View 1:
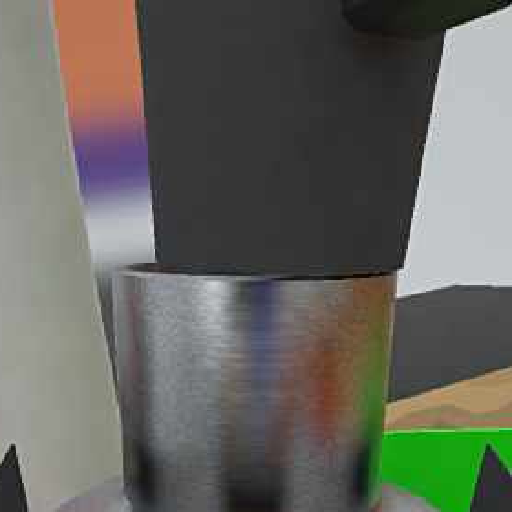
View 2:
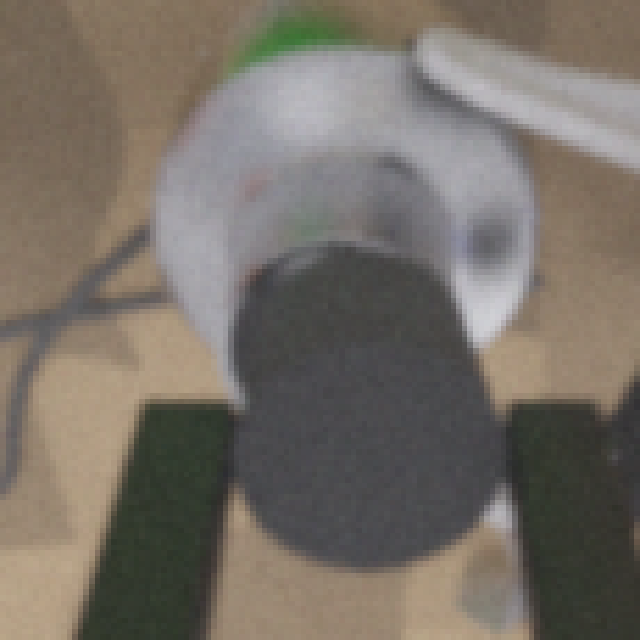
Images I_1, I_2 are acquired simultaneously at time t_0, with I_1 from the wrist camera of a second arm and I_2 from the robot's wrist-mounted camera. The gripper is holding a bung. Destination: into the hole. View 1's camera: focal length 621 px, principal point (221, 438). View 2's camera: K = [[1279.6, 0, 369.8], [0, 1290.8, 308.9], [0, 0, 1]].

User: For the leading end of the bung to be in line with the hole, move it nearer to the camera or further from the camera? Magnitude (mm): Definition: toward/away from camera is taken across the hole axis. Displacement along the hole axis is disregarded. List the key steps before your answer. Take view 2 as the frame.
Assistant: View 2: leading end at (362, 345), hole at (340, 353)
View 1: leading end at (278, 261), hole at (253, 266)
Let g be the gap along the axis, d the offset away from view 2's camera, and s the offset to the right in view 2
s ≈ 3.3 mm
In view 2 it looks -1.4 mm out along the axis: 0.51 g + 0.86 d - 0.01 s = -1.4
In view 1 it looks 0.6 mm out along the axis: 1.0 g - 0.02 d - 0.05 s = 0.6
Solving: g = 0.7 mm, d = -2.0 mm
=> further, 2.0 mm

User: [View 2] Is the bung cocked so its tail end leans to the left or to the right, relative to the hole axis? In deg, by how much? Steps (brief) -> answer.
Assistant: Leading end at (362, 345)
30 mm back along its center line: (370, 461)
If it were straight, that would be at (361, 462)
The difference has a component of 8.4 px to the right
At about 7.74 px/mm, that's 8.4 / 7.74 = 1.1 mm
Its tail end leans asin(1.1 / 30) = 2° that way, so its leading end points to the left
=> right, 2°
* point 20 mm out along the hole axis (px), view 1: (256, 100)
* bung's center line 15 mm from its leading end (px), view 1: (284, 135)
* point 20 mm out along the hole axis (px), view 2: (337, 428)
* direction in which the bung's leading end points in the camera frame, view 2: [-0.04, -0.47, 0.88]
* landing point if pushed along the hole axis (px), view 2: (363, 342)
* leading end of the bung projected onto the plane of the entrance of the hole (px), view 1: (278, 267)
